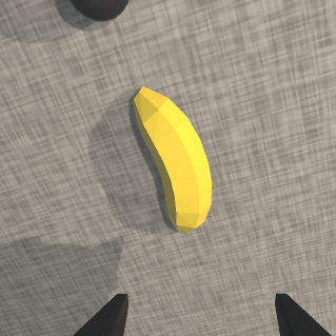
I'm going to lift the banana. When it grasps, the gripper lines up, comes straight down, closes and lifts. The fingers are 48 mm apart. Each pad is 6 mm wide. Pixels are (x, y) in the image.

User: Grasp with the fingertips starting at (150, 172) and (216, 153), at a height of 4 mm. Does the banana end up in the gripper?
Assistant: Yes
